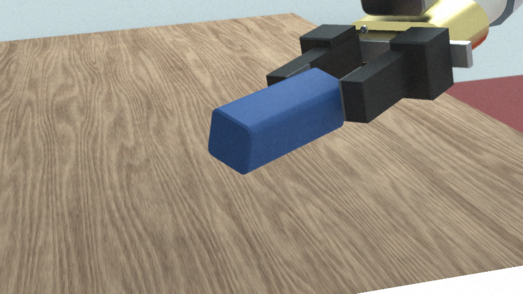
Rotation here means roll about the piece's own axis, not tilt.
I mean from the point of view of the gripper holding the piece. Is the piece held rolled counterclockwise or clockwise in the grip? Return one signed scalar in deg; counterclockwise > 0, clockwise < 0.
20
